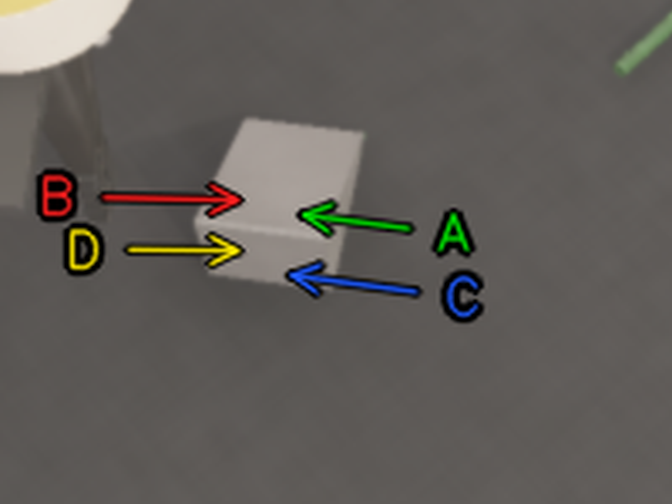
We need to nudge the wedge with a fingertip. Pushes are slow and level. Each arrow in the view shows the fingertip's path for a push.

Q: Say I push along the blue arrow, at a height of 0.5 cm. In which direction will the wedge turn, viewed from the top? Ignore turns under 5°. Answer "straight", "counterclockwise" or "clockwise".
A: clockwise

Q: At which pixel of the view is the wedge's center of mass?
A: (280, 208)

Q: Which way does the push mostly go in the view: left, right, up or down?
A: left

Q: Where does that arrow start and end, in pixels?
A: From (416, 291) to (292, 275)
